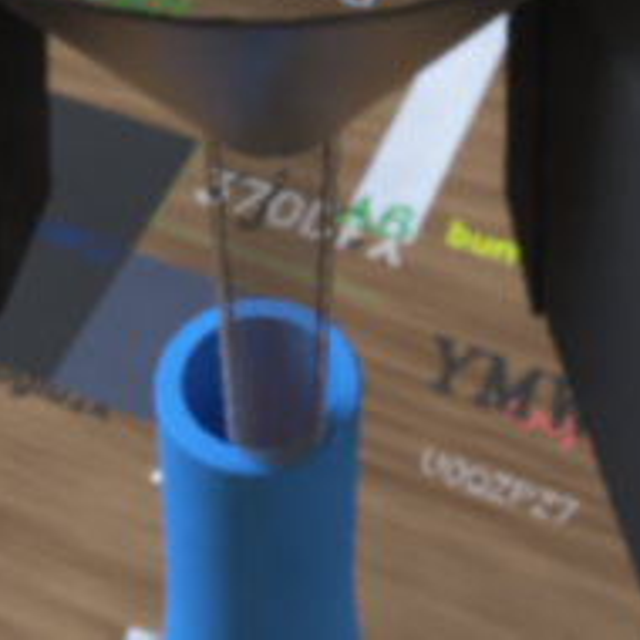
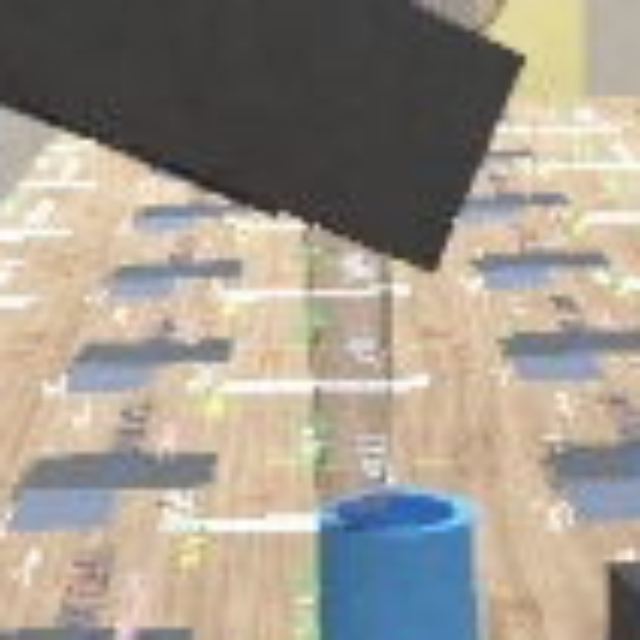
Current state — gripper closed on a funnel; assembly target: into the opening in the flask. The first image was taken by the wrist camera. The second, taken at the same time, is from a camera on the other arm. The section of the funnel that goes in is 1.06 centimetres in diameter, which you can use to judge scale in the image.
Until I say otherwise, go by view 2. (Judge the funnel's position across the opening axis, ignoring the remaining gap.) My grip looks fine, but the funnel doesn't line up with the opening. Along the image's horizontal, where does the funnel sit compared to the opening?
To the left of it.
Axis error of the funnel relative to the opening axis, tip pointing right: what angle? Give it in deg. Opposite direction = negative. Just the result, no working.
0
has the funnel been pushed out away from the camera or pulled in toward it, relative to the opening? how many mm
pulled in toward the camera, 4.0 mm
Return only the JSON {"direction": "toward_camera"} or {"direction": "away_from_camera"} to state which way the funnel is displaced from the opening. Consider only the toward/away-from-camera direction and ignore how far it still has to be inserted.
{"direction": "toward_camera"}
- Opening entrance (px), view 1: (259, 380)
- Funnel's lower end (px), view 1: (276, 424)
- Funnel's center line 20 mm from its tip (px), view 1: (274, 271)
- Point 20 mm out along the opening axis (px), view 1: (257, 230)
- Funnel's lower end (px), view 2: (353, 504)
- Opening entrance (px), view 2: (394, 510)
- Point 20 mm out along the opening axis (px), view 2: (392, 345)
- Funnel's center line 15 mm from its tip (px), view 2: (350, 378)
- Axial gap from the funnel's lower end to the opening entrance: 2.1 mm
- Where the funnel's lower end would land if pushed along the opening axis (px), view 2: (353, 521)
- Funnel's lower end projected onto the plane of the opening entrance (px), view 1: (276, 439)
